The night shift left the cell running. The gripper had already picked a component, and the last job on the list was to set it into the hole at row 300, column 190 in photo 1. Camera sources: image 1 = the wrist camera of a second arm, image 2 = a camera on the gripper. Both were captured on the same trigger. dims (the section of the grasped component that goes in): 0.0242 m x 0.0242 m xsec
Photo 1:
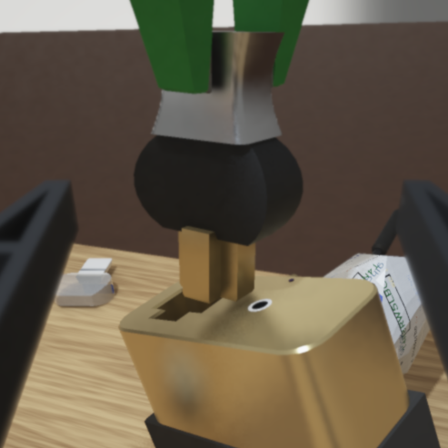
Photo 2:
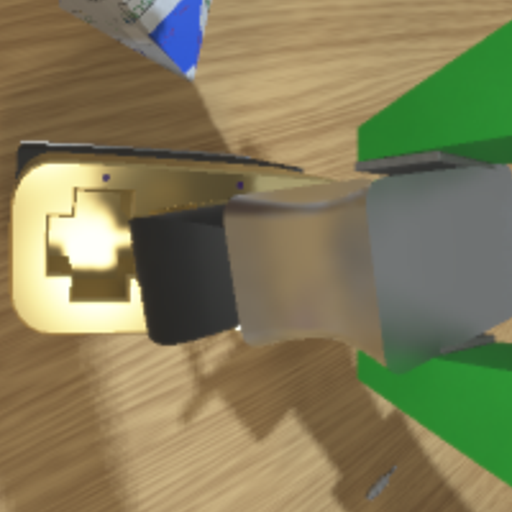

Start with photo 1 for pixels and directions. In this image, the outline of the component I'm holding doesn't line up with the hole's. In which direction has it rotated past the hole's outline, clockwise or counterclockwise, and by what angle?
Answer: Counterclockwise, 10°.
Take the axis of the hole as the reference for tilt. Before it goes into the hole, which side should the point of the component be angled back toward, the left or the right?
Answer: It should be angled back toward the right.
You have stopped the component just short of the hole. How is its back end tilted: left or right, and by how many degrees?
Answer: Right, 18°
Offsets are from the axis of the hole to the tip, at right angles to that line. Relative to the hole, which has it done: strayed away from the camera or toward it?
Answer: toward
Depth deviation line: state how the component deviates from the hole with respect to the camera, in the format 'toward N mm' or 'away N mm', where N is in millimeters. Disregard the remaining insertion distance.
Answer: toward 14.8 mm
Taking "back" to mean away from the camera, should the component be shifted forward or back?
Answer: back
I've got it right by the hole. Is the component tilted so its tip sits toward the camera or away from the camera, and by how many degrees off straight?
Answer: Tip away from the camera, 5°
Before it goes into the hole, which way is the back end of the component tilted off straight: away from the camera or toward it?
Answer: The back end is tilted 5° toward the camera.
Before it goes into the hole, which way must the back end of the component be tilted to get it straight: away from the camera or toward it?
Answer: The back end must be tilted 5° away from the camera.
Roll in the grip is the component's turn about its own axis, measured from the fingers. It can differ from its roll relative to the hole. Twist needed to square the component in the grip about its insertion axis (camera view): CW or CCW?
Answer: CW
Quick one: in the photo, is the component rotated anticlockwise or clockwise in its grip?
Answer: It's rotated anticlockwise in its grip.
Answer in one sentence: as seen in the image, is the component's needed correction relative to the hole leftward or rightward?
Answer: Its needed correction is leftward.
